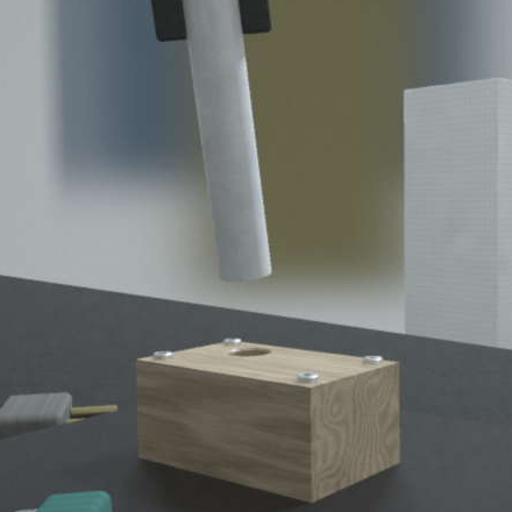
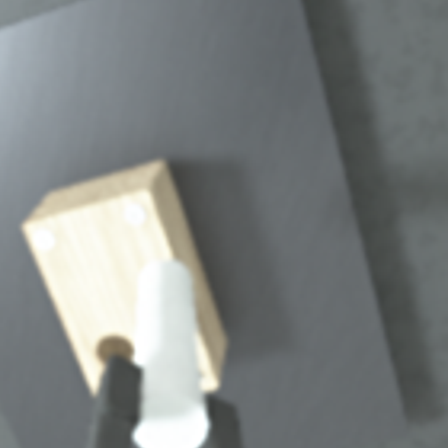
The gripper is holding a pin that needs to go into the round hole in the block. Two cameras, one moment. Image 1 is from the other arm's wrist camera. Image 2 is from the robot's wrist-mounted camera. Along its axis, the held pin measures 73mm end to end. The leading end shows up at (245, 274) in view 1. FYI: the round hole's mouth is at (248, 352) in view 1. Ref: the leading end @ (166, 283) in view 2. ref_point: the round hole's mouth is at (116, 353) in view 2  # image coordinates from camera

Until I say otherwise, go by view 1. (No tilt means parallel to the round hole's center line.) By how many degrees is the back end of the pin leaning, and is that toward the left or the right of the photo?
6°, toward the left.
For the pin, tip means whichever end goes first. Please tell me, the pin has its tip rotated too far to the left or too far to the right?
Too far to the right.
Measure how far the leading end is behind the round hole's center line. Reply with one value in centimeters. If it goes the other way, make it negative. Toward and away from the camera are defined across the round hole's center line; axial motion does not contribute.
-4.41
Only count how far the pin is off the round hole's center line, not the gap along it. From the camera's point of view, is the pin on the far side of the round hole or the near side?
The near side
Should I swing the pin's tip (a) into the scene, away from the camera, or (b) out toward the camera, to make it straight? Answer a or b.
b
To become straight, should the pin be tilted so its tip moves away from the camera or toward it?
It should be tilted so its tip moves toward the camera.
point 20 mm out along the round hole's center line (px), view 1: (247, 288)
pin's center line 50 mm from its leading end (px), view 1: (220, 78)
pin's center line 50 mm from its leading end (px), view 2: (168, 369)
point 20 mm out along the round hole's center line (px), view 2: (102, 386)
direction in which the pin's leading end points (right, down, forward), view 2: [0.00, -0.40, 0.92]
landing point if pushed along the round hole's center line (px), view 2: (181, 242)
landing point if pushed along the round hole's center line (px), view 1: (247, 382)
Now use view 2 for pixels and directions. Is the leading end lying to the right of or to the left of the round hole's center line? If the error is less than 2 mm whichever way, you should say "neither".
right
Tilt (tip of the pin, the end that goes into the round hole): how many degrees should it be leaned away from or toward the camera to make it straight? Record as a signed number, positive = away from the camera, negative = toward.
-7°
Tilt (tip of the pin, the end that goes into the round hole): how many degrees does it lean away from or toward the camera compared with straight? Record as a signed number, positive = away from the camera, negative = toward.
7°
